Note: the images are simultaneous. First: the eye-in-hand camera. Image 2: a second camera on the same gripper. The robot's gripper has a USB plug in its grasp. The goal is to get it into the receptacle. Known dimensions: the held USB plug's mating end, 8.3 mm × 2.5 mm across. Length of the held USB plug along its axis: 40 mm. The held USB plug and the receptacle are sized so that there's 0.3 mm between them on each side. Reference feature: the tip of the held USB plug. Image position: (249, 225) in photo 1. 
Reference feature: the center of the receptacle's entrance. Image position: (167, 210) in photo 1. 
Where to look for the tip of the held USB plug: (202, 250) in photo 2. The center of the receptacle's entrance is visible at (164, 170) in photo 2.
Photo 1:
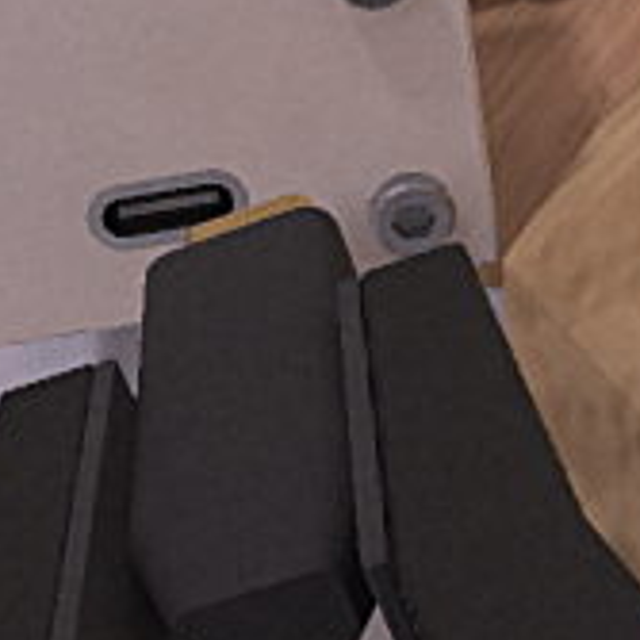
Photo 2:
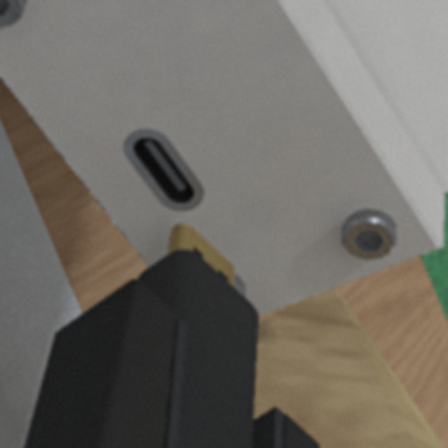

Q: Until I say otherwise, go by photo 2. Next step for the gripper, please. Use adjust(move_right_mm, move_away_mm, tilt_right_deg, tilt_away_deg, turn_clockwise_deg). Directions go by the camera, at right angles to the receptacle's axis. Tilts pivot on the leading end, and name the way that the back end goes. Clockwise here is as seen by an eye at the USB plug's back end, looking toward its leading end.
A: adjust(-5.2, -2.9, -3, 2, 10)

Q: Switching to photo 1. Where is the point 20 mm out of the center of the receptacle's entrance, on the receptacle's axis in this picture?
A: (165, 382)

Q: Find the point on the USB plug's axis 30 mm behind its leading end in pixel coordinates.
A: (262, 503)

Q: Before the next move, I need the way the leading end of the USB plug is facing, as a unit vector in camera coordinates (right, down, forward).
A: [-0.02, -0.45, 0.90]

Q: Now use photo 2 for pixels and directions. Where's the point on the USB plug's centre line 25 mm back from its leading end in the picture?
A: (187, 425)

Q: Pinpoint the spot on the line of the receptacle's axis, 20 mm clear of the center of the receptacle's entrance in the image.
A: (136, 302)

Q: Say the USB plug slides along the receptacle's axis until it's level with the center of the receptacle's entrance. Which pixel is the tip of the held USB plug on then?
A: (211, 203)

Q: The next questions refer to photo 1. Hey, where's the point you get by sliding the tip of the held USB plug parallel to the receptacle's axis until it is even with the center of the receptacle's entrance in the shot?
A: (246, 168)
